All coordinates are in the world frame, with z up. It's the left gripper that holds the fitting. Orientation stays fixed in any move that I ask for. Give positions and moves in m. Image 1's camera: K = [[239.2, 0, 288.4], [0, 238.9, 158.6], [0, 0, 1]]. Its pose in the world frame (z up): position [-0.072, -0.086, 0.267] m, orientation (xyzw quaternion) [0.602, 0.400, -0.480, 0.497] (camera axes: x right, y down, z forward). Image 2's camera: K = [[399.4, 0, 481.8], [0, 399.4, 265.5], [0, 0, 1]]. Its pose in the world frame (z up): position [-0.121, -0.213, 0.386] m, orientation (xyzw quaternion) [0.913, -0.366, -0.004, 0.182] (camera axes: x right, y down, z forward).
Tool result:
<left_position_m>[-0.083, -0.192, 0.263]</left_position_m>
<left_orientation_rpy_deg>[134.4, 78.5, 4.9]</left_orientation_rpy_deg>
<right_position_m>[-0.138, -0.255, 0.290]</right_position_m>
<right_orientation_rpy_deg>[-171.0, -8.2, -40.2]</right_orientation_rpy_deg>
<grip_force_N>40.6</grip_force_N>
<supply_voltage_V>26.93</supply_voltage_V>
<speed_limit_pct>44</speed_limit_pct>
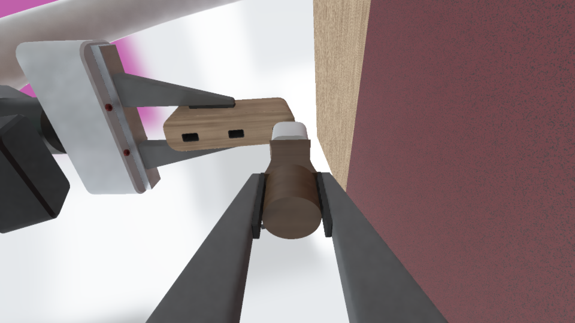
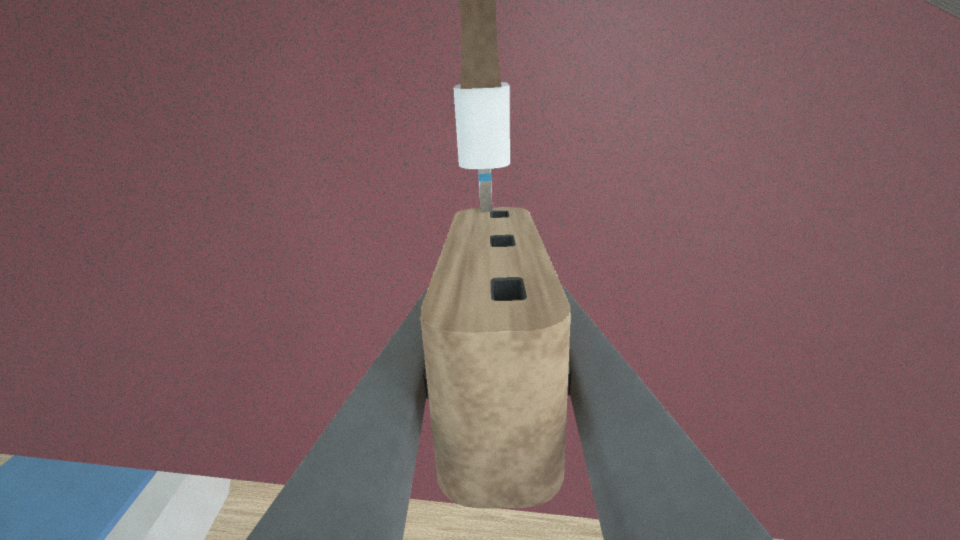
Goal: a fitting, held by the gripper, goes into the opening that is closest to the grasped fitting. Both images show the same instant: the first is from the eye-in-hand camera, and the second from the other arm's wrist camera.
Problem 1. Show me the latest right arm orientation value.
[-171.0, -8.2, -40.2]
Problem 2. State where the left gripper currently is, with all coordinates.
[-0.083, -0.192, 0.263]
